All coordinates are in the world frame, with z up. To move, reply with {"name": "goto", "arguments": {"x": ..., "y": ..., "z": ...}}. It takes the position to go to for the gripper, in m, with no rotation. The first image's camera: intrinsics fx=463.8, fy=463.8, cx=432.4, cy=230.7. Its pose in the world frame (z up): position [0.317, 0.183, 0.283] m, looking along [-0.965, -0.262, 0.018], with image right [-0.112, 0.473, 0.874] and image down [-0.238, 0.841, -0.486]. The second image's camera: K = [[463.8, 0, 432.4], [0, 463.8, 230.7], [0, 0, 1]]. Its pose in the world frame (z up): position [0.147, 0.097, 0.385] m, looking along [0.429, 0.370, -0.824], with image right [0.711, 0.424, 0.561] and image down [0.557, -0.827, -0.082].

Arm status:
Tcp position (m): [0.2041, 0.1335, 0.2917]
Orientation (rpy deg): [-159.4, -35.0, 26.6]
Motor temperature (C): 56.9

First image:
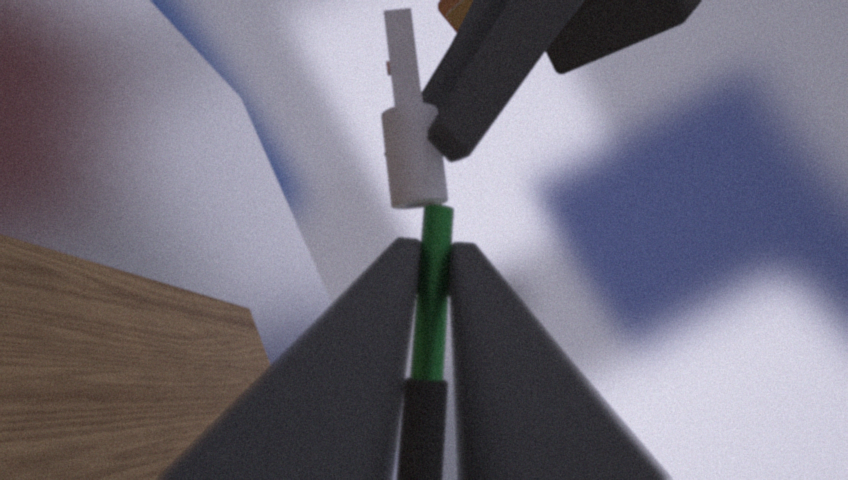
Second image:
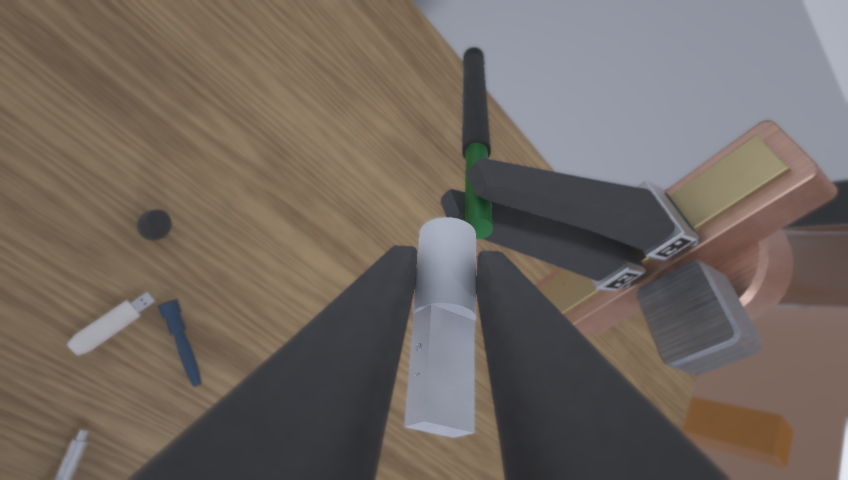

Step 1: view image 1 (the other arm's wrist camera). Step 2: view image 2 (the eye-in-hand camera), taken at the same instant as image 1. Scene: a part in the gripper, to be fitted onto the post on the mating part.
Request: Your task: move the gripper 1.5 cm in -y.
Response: {"name": "goto", "arguments": {"x": 0.2041, "y": 0.1185, "z": 0.2917}}
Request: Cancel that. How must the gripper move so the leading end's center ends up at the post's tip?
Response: {"name": "goto", "arguments": {"x": 0.2102, "y": 0.1388, "z": 0.2950}}
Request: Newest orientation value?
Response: [-159.4, -35.0, 26.6]
